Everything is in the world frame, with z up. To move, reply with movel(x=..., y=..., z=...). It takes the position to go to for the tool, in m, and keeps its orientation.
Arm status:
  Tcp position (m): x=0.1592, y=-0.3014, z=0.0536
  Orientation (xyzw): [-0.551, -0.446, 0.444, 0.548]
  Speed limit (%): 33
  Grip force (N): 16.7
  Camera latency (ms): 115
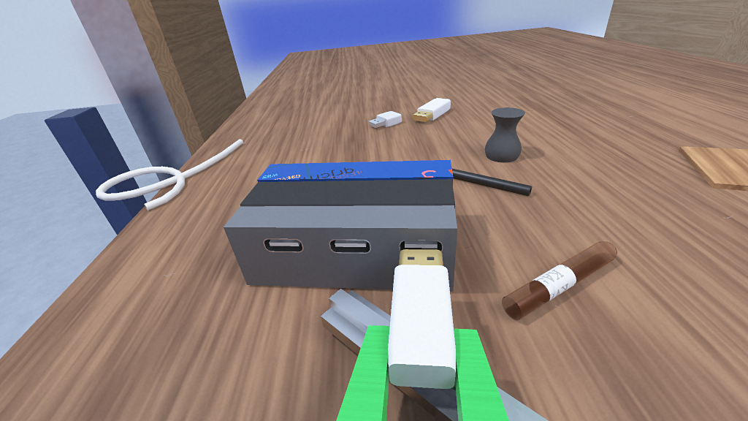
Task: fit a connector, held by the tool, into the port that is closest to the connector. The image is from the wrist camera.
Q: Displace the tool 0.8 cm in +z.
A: movel(x=0.1592, y=-0.3014, z=0.0616)
